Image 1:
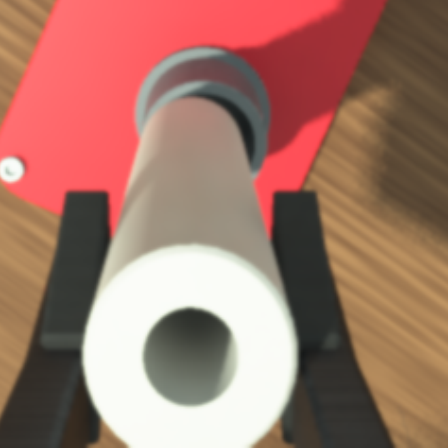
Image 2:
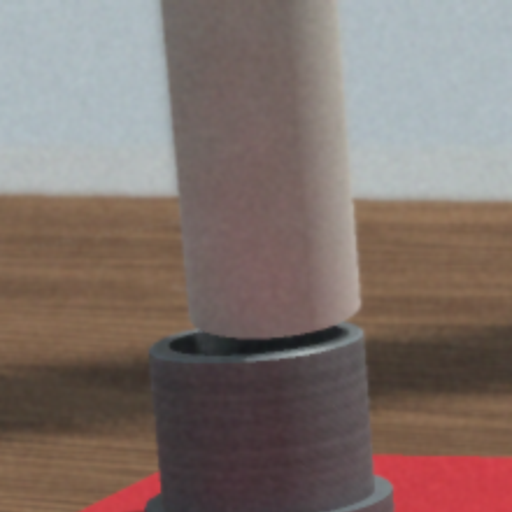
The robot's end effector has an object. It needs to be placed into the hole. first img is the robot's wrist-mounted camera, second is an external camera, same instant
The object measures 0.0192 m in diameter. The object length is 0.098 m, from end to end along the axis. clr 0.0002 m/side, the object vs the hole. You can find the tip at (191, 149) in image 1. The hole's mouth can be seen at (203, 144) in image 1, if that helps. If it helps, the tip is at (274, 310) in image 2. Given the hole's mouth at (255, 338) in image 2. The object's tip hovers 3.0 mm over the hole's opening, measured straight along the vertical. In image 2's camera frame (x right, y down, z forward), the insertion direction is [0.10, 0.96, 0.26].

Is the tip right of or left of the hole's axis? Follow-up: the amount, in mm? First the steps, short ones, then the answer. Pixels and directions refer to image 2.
Tip at (274, 310), hole at (255, 338)
Gap along the axis ≈ 3.0 mm
Pushed straight in, it lands at (276, 336)
Its miss has a component of 21.4 px right
Scale that way ≈ 8.94 px/mm
Offset = 21.4 / 8.94 = 2.4 mm
Final answer: right, 2.4 mm
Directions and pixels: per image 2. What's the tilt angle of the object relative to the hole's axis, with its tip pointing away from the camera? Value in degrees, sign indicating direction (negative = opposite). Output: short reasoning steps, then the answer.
If it were straight, the object would be seen about 80° from end-on
It's seen about 72° from end-on
Its back end leans 80 - 72 = 8° closer to the camera, so its tip points farther from the camera
Final answer: 8
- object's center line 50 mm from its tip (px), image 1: (191, 218)
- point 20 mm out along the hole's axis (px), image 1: (205, 183)
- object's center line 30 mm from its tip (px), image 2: (252, 47)
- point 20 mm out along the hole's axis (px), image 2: (241, 160)
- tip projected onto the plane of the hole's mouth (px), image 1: (191, 144)
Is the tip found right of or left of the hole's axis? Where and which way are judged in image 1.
left
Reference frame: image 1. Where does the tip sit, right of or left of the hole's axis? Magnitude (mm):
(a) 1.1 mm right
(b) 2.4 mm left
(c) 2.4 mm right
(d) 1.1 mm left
b
